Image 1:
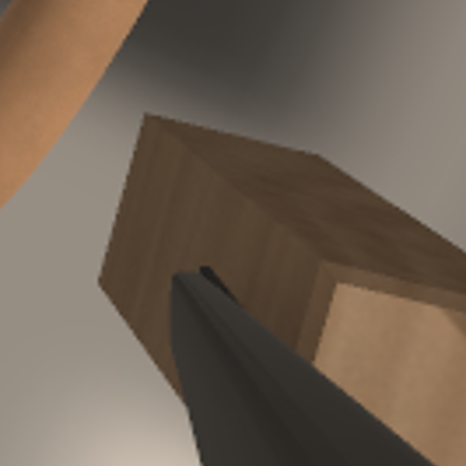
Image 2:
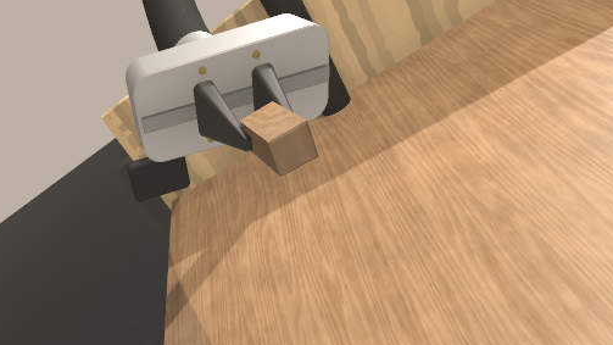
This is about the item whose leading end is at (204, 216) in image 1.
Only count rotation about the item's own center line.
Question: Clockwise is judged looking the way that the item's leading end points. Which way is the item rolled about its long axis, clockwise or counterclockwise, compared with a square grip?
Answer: clockwise
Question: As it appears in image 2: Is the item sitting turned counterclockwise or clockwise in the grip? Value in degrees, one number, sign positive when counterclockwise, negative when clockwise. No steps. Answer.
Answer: 15
